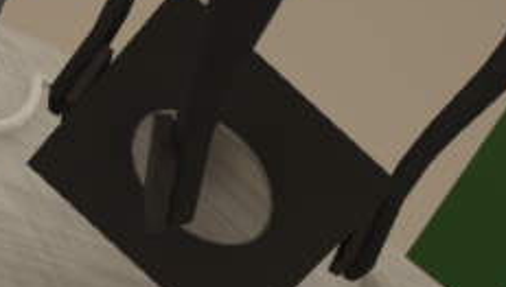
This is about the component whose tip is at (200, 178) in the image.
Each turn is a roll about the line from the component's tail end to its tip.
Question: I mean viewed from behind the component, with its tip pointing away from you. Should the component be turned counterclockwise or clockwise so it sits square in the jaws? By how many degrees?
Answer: clockwise, 13°
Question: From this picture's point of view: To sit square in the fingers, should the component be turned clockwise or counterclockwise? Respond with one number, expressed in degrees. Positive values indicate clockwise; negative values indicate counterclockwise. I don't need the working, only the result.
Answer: -13
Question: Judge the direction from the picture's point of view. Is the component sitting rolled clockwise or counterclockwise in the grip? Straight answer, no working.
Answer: clockwise
